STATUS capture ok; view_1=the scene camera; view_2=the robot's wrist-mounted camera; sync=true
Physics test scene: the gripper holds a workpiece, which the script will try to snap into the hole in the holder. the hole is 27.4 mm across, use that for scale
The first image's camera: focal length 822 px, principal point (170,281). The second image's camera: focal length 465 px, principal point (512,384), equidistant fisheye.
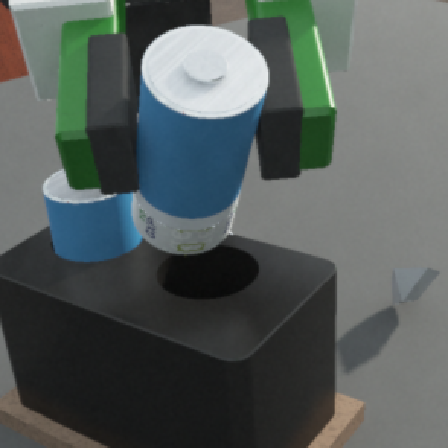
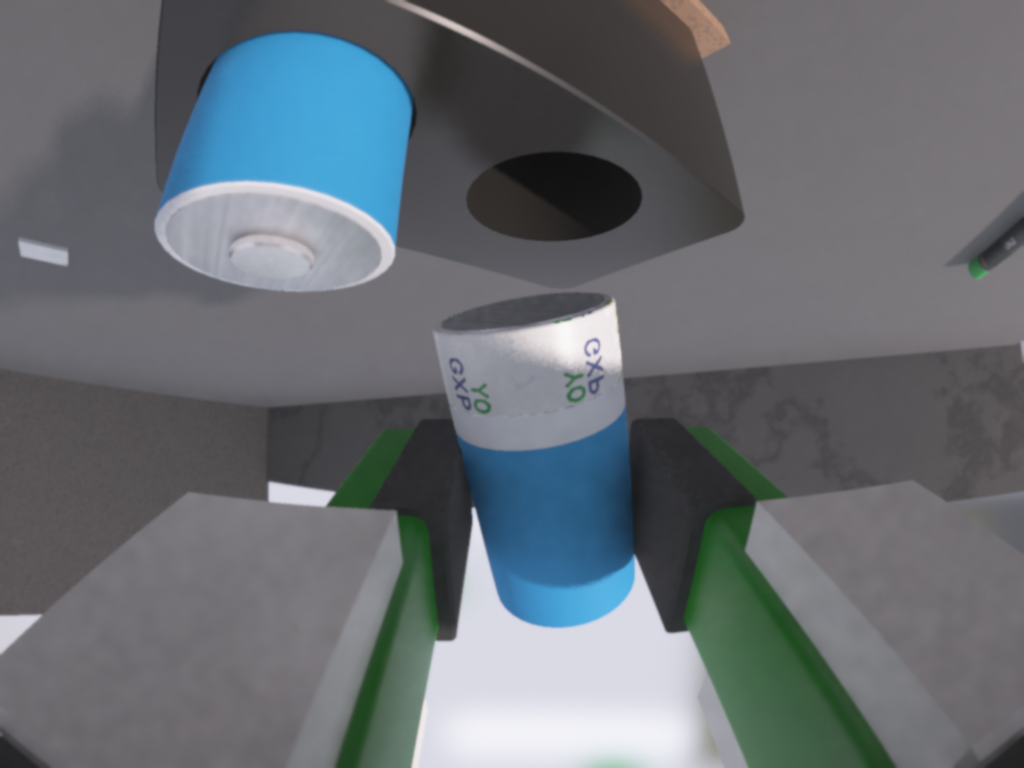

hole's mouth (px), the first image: (207,270)
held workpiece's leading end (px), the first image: (182,212)
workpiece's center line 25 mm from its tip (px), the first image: (192,149)
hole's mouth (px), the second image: (554,203)
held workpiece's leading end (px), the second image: (522,308)
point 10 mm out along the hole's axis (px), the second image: (556,261)
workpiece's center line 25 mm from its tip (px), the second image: (547,463)
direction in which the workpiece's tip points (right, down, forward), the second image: [-0.17, -0.93, -0.31]
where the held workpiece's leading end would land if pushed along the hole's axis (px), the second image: (521,201)
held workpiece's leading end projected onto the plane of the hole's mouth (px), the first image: (188,271)
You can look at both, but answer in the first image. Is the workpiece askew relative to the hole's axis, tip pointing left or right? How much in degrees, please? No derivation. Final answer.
9° left
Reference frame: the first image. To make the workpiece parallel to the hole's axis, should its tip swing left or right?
right
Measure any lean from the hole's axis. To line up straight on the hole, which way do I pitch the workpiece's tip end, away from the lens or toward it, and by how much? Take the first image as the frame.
Toward the lens, 27°
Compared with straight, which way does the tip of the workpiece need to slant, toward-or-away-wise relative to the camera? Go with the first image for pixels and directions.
Toward the camera
